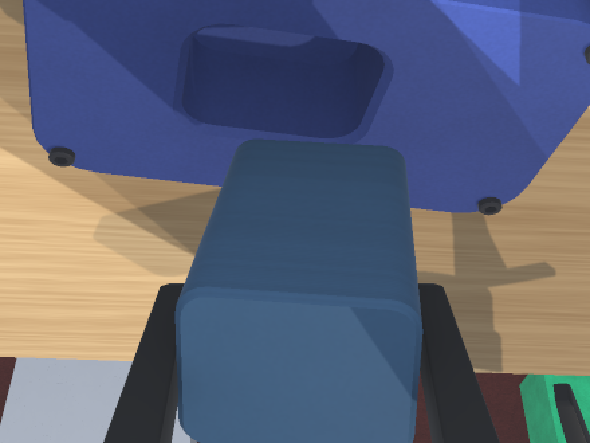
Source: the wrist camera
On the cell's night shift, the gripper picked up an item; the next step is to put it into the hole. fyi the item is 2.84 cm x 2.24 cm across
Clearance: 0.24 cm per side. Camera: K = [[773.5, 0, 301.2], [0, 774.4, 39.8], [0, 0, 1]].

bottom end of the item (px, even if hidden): x=318, y=201
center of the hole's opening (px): x=280, y=92
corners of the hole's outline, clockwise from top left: x=193, y=24, x=394, y=53, x=352, y=148, x=177, y=126
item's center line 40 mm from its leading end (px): x=297, y=367
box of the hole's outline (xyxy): [177, 24, 394, 148]
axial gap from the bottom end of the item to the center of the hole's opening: 16.7 mm
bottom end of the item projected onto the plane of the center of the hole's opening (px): x=317, y=122
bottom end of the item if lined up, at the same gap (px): x=278, y=172
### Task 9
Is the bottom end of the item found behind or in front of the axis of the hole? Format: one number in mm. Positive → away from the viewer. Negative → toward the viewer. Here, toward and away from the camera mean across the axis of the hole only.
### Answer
8.5
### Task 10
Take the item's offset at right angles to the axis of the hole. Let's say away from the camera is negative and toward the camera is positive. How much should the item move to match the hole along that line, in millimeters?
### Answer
+8.5 mm
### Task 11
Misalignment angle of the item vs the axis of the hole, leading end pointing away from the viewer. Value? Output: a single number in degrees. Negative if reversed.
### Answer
30
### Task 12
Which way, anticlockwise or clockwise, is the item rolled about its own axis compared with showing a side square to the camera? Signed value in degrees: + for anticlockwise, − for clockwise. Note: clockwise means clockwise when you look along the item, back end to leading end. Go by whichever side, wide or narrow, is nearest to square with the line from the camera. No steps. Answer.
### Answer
5
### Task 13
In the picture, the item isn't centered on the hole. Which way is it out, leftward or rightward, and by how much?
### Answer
Rightward, 6.6 mm
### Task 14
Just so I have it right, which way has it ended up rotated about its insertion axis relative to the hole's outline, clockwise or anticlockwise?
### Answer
Anticlockwise
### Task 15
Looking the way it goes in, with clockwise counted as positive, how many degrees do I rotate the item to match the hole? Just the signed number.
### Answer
+12
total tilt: 30°
